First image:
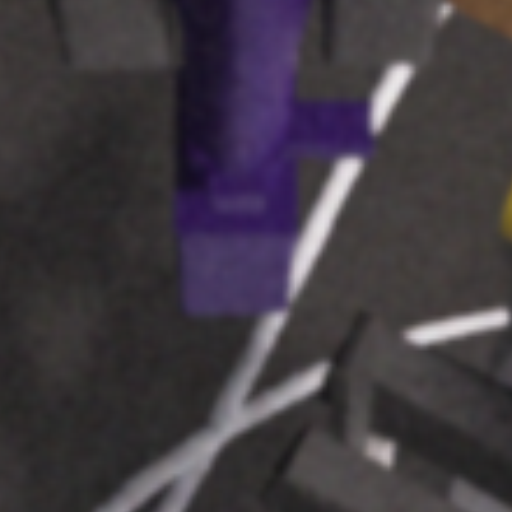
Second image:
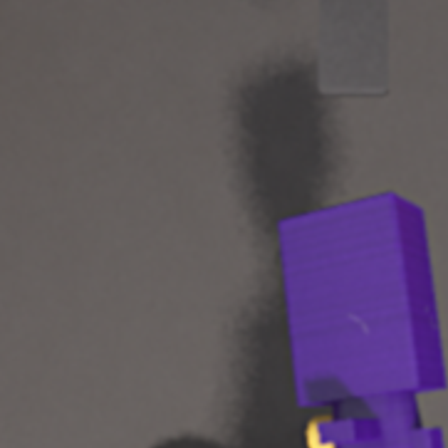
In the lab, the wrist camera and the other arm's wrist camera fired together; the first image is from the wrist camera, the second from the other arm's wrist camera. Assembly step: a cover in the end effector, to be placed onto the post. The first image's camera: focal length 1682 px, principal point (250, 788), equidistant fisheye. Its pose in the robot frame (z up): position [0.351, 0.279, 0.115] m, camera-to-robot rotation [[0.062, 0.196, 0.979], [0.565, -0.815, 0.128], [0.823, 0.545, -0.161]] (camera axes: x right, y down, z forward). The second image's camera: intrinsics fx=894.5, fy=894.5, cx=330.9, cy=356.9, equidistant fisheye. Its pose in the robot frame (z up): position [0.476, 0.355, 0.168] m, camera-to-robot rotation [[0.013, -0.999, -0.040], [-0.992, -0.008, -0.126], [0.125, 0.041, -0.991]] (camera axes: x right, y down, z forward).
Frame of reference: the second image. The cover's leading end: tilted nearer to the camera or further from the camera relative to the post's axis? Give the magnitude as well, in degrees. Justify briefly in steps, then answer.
If it were straight, the cover would be seen about 81° from end-on
It's seen about 74° from end-on
Its tail end leans 81 - 74 = 7° nearer to the camera, so its leading end points further from the camera
=> 7° further
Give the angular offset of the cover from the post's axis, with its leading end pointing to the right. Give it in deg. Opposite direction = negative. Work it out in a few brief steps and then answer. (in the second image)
Leading end at (350, 213)
20 mm back along its center line: (371, 377)
If it were straight, that would be at (349, 379)
The difference has a component of 21.0 px to the right
At about 8.42 px/mm, that's 21.0 / 8.42 = 2.5 mm
Its tail end leans asin(2.5 / 20) = 7° that way, so its leading end points to the left
=> -7
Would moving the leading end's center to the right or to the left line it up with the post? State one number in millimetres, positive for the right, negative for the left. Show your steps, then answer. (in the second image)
Leading end at (350, 213), post at (353, 95)
Gap along the axis ≈ 11.1 mm
Pushed straight on, it lands at (351, 125)
Its miss has a component of 2.1 px to the left
Scale that way ≈ 8.65 px/mm
Offset = 2.1 / 8.65 = 0.2 mm
=> 0.2
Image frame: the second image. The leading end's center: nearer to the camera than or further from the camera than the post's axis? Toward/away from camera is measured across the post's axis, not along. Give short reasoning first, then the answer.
The second image: leading end at (350, 213), post at (353, 95)
The first image: leading end at (233, 237), post at (355, 342)
Let g be the gap along the axis, d the offset away from the second image's camera, and s the offset to the right in the second image
s ≈ -0.2 mm
In the second image it looks 14.3 mm out along the axis: 0.96 g + 0.29 d = 14.3
In the first image it looks -12.0 mm across the axis (right is positive): -0.93 d - 0.36 s = -12.0
Solving: g = 11.0 mm, d = 13.0 mm
=> Further
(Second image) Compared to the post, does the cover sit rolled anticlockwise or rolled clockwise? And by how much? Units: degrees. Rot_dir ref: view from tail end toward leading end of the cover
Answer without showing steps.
24° anticlockwise
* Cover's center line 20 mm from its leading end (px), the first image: (235, 158)
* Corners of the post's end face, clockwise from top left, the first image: (363, 313), (372, 316), (347, 371), (337, 368)
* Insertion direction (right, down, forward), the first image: [0.03, 0.18, 0.98]
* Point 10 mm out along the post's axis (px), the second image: (353, 184)
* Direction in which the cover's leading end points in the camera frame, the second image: [-0.11, -0.99, 0.12]
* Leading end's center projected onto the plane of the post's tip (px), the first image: (237, 290)
